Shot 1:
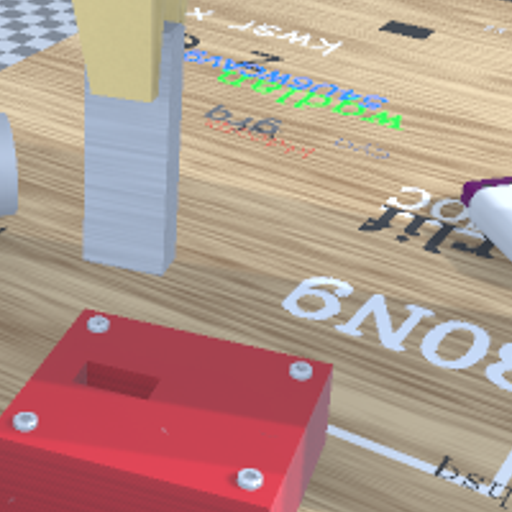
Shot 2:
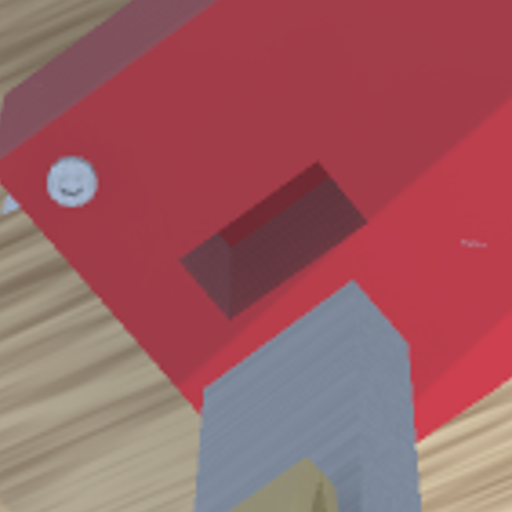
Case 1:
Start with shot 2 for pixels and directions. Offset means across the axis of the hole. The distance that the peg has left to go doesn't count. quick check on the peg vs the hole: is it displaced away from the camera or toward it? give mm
toward the camera, 1.1 mm
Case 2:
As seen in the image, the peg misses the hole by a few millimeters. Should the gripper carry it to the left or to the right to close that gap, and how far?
To the left, 2.5 mm
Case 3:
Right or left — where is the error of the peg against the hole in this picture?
Right
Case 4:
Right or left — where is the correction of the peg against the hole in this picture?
Left
